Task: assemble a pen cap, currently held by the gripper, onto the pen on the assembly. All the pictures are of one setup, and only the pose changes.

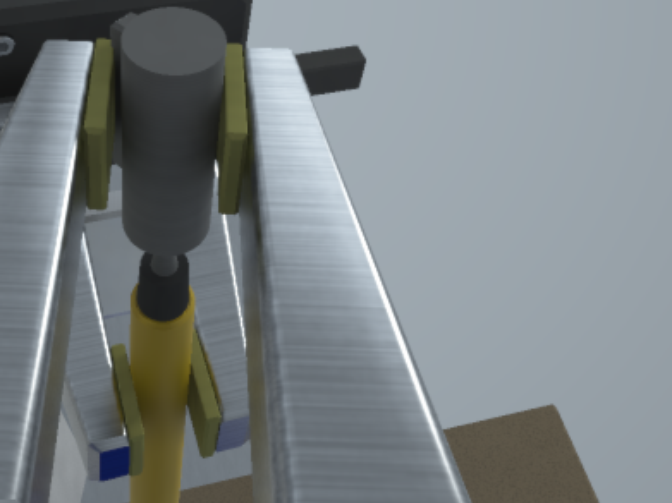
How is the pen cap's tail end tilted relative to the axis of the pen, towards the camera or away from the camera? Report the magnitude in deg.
0 degrees

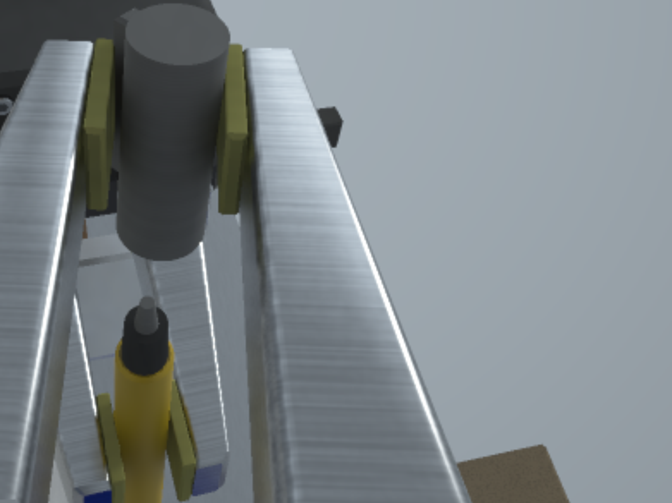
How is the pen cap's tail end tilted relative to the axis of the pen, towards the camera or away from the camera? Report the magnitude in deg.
away, 2 degrees

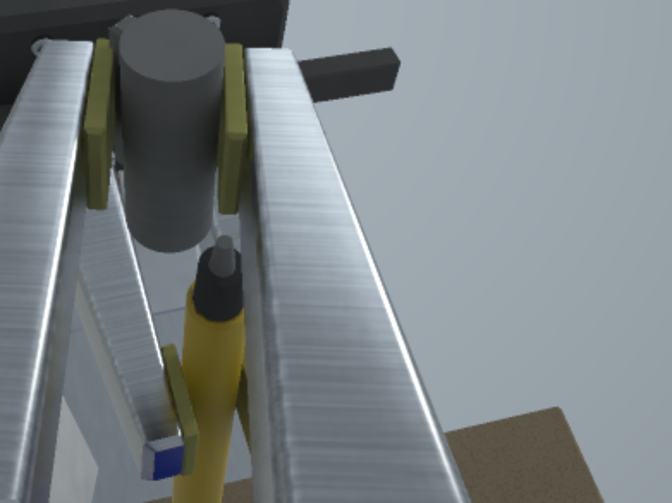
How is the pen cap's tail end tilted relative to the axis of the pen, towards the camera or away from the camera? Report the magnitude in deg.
towards, 3 degrees

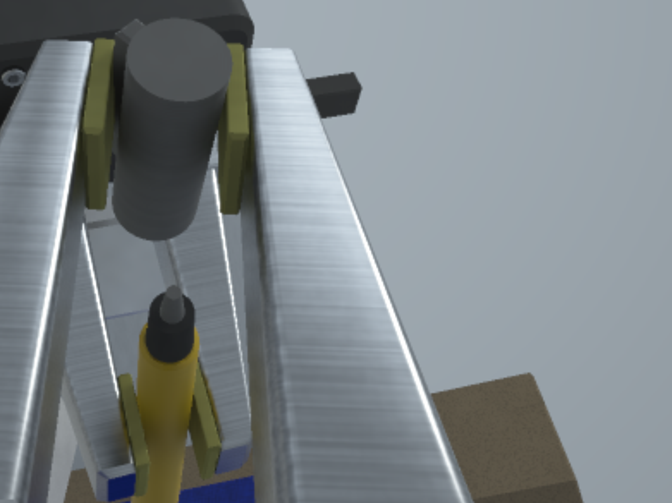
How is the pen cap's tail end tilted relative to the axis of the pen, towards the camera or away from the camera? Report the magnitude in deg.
towards, 7 degrees

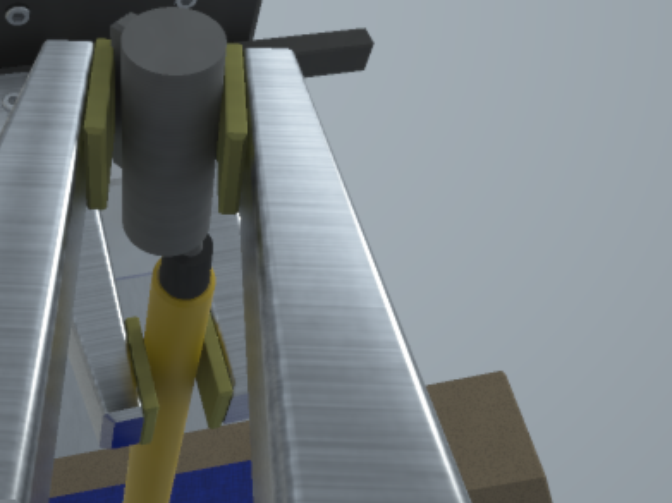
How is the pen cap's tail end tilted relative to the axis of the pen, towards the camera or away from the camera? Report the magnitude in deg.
away, 2 degrees

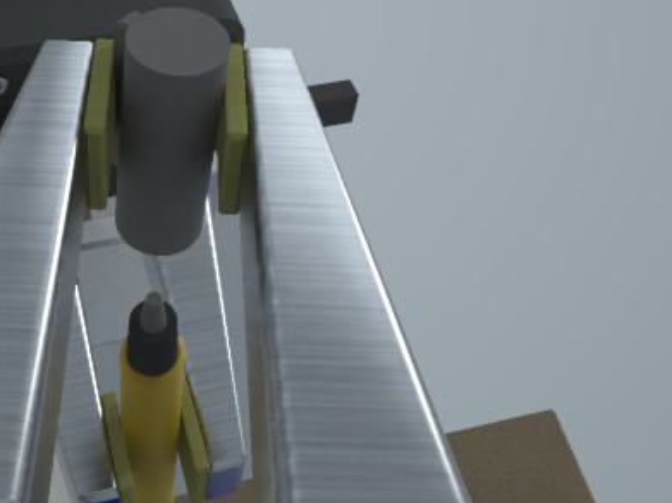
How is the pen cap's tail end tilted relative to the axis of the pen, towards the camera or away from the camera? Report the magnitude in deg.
0 degrees

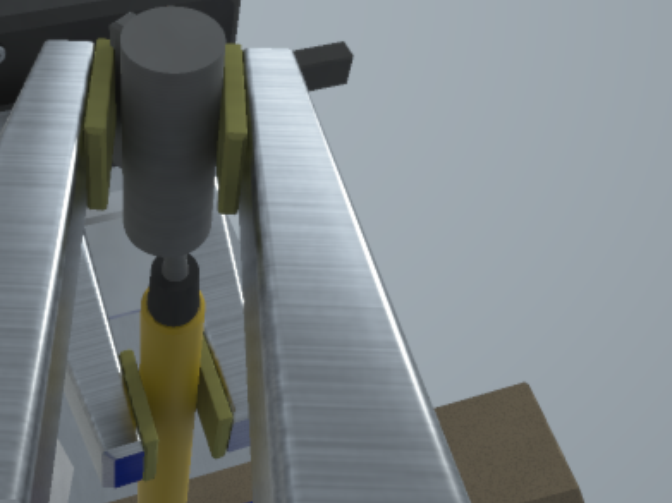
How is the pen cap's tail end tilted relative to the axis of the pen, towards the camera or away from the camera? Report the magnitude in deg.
away, 1 degree

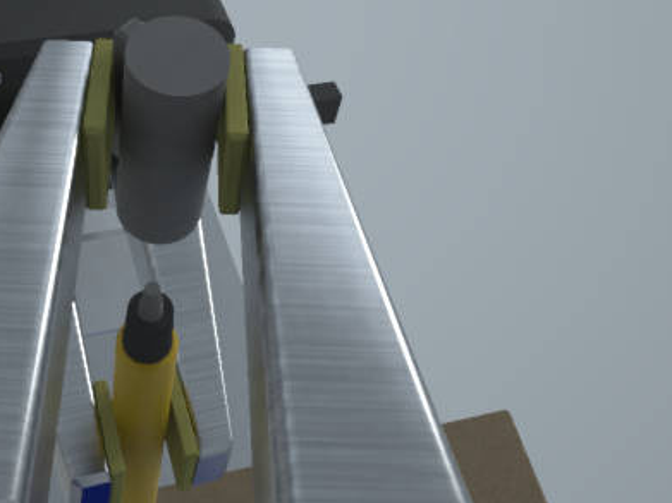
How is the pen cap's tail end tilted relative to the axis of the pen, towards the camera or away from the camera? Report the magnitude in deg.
towards, 8 degrees
